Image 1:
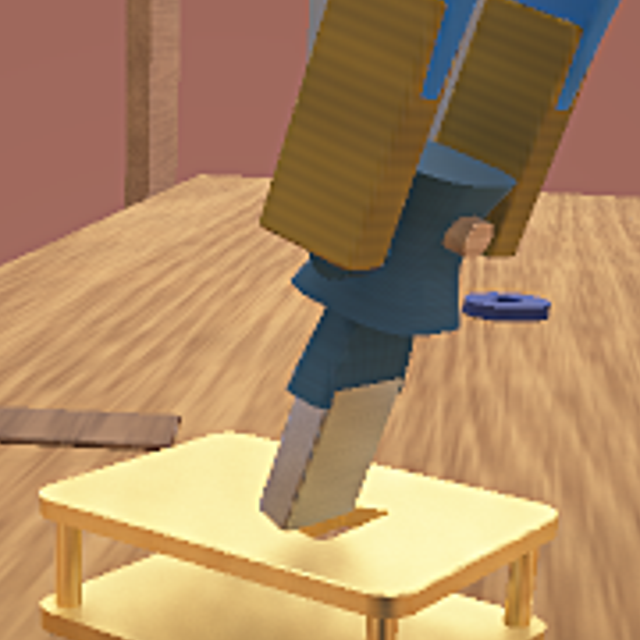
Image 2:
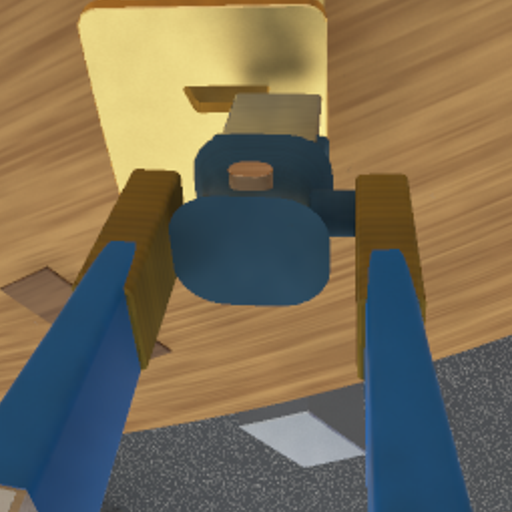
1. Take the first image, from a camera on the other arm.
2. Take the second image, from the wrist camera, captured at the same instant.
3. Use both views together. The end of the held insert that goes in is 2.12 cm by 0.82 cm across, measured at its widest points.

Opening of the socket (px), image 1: (337, 521)
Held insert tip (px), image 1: (302, 511)
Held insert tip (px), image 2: (279, 108)
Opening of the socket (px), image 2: (227, 99)
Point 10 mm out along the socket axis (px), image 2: (224, 125)
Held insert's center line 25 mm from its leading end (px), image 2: (269, 156)
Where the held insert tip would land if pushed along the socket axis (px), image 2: (279, 94)
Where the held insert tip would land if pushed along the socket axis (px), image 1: (300, 541)
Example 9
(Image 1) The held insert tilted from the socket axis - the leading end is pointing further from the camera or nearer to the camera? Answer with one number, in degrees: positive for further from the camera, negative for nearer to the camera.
5.8
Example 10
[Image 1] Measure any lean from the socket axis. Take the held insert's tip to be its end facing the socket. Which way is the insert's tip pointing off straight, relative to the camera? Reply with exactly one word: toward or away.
away
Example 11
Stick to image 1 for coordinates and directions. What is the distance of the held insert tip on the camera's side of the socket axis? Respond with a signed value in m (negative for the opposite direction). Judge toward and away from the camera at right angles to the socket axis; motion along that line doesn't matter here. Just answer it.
0.0118
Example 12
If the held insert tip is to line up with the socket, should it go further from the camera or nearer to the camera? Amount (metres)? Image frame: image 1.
Further, 0.0118 m
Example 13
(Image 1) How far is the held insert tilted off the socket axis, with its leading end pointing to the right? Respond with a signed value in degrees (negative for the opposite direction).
-15.2
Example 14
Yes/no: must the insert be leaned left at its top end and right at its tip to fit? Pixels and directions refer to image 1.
yes
